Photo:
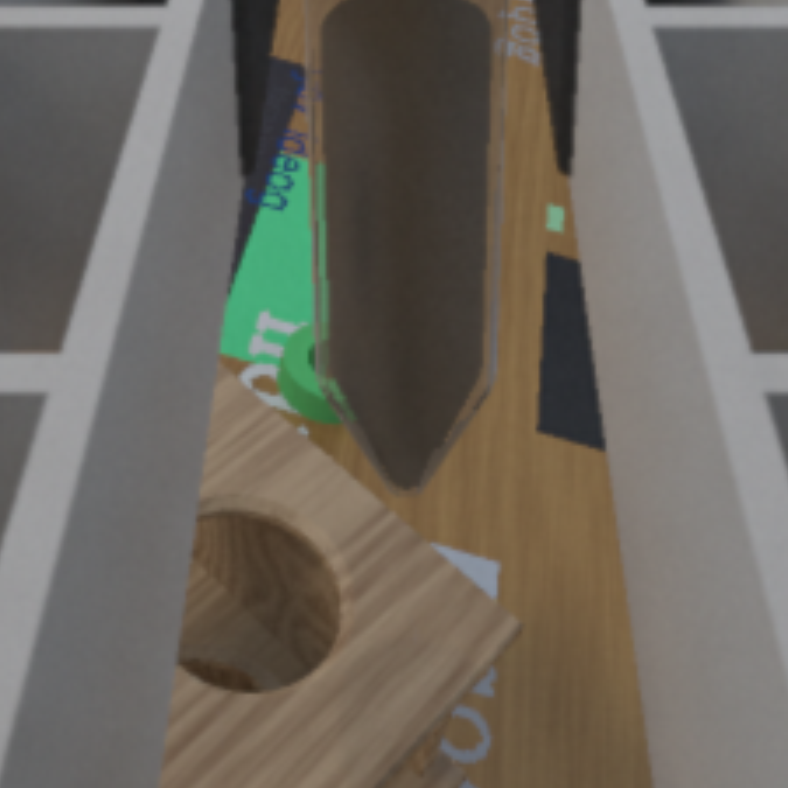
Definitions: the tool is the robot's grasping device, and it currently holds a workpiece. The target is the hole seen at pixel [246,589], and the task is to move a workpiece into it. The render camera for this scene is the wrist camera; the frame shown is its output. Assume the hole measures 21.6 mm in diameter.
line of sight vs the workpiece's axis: 40.4 degrees
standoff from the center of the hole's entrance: 18.7 mm
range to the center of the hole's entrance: 18.1 cm
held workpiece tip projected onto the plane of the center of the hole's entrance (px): (364, 608)
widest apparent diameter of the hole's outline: 203 px
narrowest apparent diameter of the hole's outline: 178 px
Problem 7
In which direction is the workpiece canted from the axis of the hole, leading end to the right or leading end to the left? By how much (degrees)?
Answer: right, 13.0 degrees
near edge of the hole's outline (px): (214, 678)
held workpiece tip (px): (406, 479)
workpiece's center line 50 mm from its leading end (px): (406, 77)
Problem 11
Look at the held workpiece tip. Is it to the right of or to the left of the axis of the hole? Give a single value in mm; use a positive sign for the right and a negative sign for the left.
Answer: 12.7
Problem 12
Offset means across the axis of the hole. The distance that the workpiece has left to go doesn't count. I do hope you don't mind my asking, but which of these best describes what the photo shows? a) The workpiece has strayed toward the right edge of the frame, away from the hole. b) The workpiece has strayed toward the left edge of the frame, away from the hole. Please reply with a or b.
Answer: a
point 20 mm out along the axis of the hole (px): (285, 449)
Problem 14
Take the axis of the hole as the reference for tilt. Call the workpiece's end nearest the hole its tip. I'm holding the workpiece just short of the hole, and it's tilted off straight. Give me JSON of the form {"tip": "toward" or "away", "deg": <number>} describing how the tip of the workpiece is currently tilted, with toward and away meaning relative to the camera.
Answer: {"tip": "away", "deg": 5.5}
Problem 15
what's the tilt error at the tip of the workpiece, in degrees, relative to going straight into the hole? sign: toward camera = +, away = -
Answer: -5.5°
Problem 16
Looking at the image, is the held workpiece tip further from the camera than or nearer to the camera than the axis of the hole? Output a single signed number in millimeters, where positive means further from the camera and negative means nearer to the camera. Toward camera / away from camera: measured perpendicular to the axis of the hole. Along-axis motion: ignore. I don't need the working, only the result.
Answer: 2.8
